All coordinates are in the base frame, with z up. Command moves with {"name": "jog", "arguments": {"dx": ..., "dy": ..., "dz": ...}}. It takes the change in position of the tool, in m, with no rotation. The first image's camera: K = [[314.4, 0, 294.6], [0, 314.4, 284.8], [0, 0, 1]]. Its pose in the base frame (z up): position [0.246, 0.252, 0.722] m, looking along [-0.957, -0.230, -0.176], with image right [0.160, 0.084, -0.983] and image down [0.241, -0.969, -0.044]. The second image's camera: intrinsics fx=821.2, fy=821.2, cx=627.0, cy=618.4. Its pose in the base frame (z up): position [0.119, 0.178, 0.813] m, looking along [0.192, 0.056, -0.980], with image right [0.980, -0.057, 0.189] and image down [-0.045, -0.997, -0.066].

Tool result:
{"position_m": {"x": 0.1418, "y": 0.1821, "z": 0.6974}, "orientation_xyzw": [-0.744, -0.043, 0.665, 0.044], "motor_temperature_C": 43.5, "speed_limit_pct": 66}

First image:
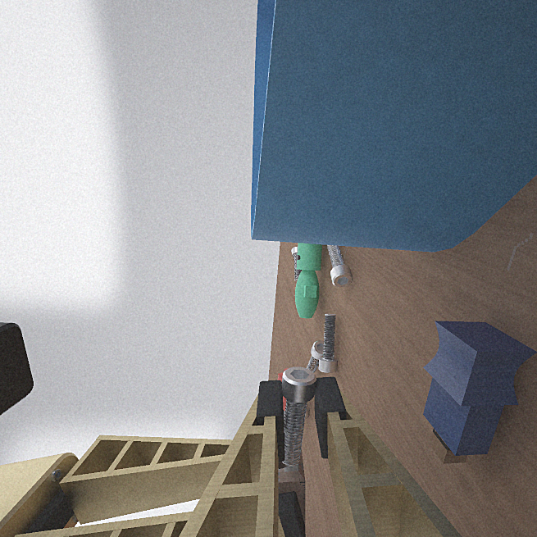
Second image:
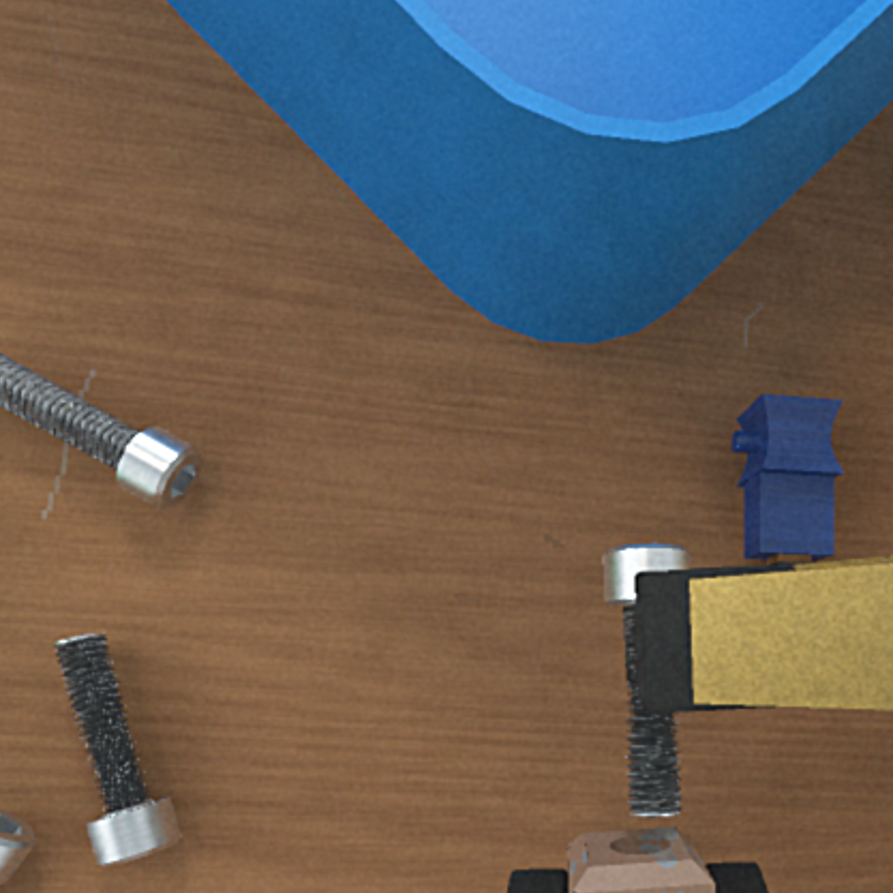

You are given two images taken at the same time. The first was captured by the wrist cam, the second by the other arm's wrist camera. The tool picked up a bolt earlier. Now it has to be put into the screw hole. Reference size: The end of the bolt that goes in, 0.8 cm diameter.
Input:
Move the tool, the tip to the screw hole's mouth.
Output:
{"name": "jog", "arguments": {"dx": -0.0030, "dy": -0.0034, "dz": 0.0033}}
